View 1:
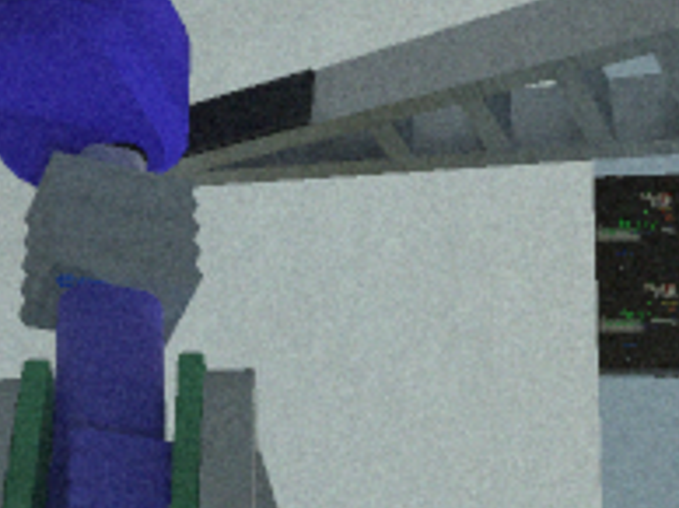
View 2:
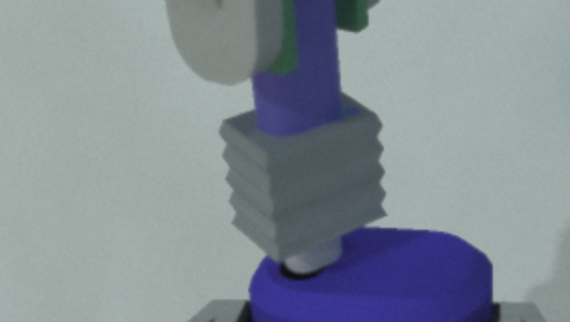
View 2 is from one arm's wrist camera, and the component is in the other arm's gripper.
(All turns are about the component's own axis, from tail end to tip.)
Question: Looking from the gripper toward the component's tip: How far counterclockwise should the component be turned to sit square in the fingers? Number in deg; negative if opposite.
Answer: 24
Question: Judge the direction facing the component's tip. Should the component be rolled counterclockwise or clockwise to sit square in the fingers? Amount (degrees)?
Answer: Clockwise, 24°
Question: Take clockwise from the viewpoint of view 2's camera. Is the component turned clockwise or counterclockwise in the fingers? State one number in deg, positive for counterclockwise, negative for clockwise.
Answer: -24
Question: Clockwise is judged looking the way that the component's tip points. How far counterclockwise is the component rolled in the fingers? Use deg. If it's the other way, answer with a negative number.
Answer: -24
